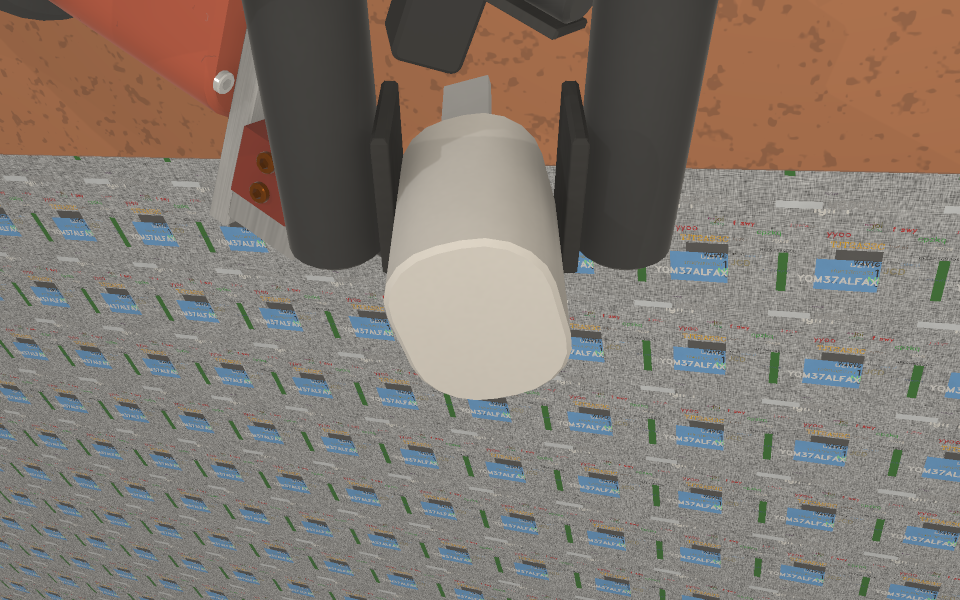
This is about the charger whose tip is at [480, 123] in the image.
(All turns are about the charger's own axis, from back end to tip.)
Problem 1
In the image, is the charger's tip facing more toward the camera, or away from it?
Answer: Away
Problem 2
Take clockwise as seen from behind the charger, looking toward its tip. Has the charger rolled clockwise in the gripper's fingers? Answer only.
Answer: No
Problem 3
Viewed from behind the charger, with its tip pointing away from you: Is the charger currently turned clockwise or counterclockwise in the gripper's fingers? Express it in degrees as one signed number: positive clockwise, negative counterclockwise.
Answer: -16
